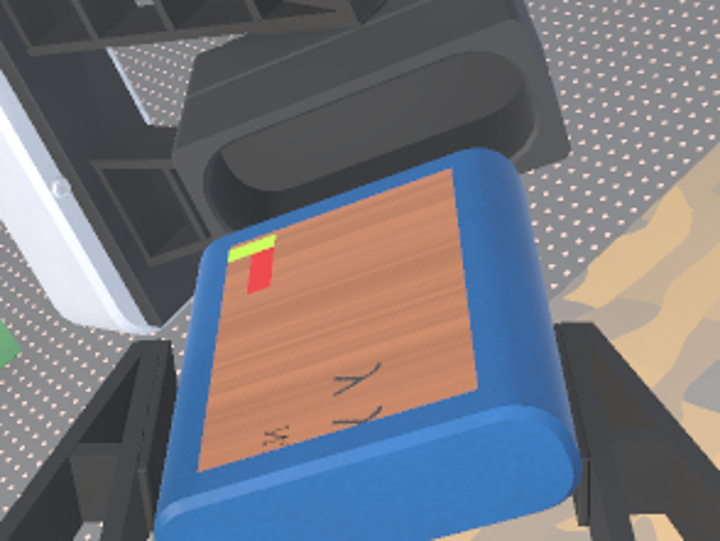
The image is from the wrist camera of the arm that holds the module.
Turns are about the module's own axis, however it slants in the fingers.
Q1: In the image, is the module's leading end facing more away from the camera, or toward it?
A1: away
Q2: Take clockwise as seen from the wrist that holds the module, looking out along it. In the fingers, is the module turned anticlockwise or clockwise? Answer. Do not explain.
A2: anticlockwise
